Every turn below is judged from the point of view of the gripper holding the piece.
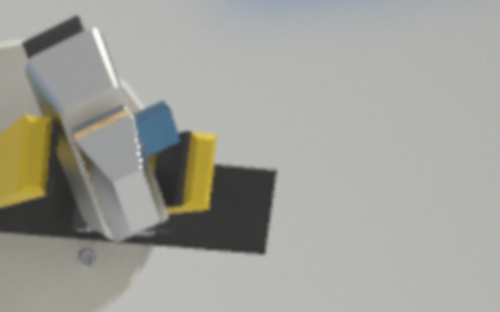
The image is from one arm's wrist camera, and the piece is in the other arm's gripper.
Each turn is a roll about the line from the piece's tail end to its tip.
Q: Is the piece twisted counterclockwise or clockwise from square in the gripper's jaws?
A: Clockwise
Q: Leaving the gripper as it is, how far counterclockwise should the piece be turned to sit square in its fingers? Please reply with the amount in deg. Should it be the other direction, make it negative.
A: 31.0
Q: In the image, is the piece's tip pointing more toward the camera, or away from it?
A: Toward
